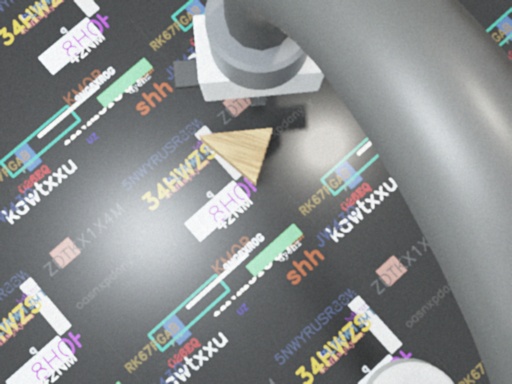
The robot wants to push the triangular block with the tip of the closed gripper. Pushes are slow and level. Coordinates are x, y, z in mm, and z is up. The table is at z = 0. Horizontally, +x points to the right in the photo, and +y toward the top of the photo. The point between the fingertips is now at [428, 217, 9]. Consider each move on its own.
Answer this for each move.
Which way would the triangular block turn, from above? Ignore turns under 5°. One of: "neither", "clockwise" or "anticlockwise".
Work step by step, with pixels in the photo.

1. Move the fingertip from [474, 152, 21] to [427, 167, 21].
Center of mass: [242, 151]
Path: [307, 167] to [256, 152]
Looking along the push, its line passes 2 mm right of the center of mass.
That leaves almost no lever to turn it.
Answer: neither

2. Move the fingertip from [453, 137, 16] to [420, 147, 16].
Center of mass: [242, 151]
Path: [284, 184] to [249, 174]
Looking along the push, its line passes 19 mm left of the center of mass.
Pushing on the left turns it clockwise.
Answer: clockwise

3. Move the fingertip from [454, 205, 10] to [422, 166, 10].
Center of mass: [242, 151]
Path: [285, 115] to [251, 154]
Looking along the push, its line passes 8 mm left of the center of mass.
Pushing on the left turns it clockwise.
Answer: clockwise

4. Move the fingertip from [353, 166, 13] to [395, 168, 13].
Center of mass: [242, 151]
Path: [178, 154] to [223, 153]
Looking along the push, its line passes 1 mm right of the center of mass.
The fingertip meets that side 48° from head-on, so it slides along it, and the force ends up left of the center of mass.
That turns it clockwise.
Answer: clockwise

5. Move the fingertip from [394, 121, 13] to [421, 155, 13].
Center of mass: [242, 151]
Path: [221, 201] to [250, 166]
Looking along the push, its line passes 15 mm right of the center of mass.
Pushing on the right turns it counterclockwise.
Answer: anticlockwise

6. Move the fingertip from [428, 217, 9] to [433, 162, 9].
Center of mass: [242, 151]
Path: [257, 103] to [263, 159]
Looking along the push, its line passes 19 mm left of the center of mass.
Pushing on the left turns it clockwise.
Answer: clockwise
